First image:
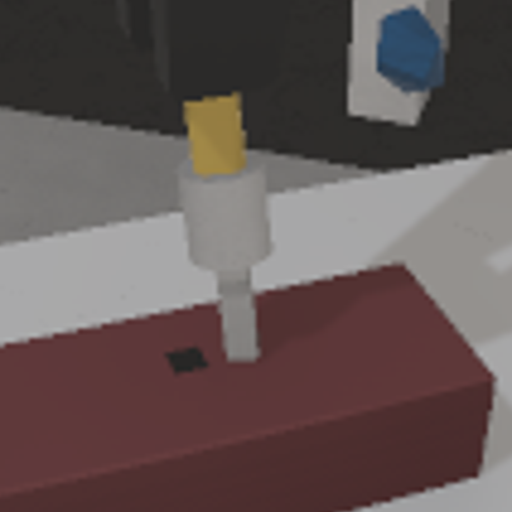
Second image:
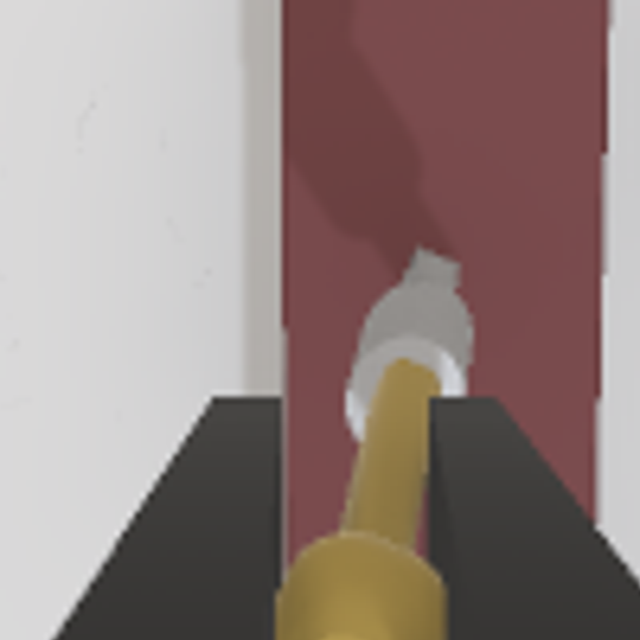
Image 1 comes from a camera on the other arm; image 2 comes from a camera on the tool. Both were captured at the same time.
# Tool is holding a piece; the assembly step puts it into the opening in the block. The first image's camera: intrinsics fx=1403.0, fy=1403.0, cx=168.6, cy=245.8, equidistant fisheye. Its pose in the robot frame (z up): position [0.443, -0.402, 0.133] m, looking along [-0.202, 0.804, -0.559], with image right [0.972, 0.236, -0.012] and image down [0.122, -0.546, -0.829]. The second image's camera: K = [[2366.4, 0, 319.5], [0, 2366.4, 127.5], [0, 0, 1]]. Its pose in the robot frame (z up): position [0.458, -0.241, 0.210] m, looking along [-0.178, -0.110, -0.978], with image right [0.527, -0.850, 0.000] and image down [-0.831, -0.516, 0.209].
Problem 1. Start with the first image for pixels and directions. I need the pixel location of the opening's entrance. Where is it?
[187, 360]

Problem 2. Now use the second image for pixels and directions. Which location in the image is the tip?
[430, 275]

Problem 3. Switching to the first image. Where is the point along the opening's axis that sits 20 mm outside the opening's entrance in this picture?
[186, 216]

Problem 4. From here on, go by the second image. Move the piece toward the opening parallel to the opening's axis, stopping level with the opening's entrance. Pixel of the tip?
[429, 273]

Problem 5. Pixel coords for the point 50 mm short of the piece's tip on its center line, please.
[368, 574]

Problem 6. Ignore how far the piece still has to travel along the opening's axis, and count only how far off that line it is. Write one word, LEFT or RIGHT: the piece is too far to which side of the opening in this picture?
RIGHT

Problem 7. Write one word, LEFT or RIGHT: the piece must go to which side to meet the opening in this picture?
LEFT

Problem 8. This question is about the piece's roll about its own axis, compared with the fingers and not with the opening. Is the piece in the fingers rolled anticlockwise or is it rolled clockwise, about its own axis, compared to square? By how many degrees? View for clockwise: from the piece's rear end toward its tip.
Hard to tell from this view: somewhere between 26.0° clockwise and 9.0° anticlockwise. I'd look again from closer, or from another side.

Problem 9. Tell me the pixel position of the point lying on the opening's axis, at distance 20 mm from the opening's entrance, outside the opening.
[425, 438]

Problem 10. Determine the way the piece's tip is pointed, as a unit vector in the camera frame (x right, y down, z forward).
[0.12, -0.29, 0.95]

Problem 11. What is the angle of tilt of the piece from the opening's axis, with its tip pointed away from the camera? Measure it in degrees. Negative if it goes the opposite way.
-3.9

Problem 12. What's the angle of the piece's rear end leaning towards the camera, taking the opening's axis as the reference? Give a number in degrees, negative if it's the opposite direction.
-3.9

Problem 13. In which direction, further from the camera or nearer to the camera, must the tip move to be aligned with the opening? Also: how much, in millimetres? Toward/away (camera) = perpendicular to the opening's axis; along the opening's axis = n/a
further, 6.3 mm

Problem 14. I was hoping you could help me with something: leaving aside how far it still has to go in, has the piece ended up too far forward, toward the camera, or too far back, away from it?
forward

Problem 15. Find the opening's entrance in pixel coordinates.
[414, 353]

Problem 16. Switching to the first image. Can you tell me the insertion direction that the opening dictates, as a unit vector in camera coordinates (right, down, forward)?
[0.01, 0.83, 0.56]

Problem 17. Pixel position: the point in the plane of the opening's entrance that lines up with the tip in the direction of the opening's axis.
[242, 354]

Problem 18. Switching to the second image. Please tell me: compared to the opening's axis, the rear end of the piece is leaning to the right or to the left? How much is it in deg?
left, 7.3°

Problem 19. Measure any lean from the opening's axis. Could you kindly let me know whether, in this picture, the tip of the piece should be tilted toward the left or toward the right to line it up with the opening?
The tip should be tilted toward the left.

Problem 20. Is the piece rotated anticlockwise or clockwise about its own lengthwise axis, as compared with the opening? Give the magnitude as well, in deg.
Unclear from this view: somewhere between 45.0° clockwise and 10.0° clockwise. I'd look again from closer, or from another side.

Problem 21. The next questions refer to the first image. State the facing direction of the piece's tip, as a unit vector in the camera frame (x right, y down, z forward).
[0.13, 0.87, 0.48]

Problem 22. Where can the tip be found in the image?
[243, 351]
